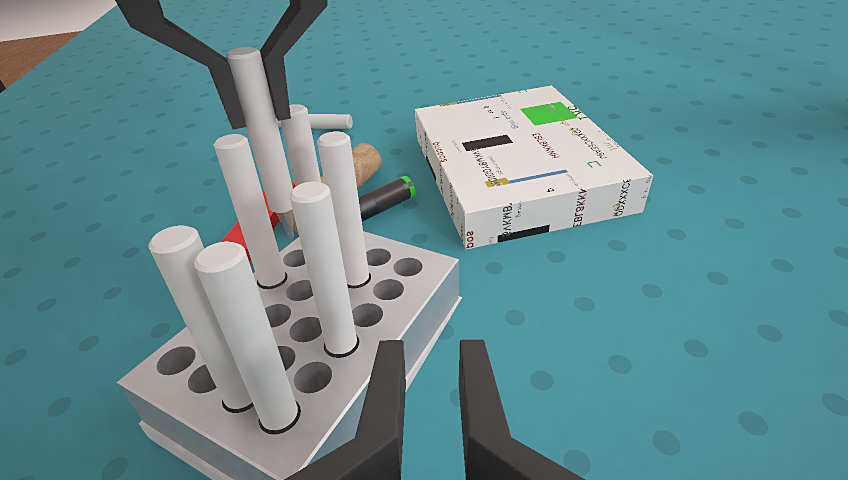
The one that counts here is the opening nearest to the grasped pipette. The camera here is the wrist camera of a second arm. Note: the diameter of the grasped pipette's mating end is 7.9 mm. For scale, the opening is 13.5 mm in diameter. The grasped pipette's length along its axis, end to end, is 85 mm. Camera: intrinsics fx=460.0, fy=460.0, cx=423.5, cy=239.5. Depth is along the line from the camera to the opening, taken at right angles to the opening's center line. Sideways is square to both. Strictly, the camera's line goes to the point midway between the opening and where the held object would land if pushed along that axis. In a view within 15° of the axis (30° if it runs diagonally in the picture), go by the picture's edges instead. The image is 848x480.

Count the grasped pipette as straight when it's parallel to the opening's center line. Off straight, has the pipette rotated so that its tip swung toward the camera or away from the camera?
Away from the camera
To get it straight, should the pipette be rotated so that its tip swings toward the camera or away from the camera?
Toward the camera
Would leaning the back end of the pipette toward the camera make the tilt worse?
Yes
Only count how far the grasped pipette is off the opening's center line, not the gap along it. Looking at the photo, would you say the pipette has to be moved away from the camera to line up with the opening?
No
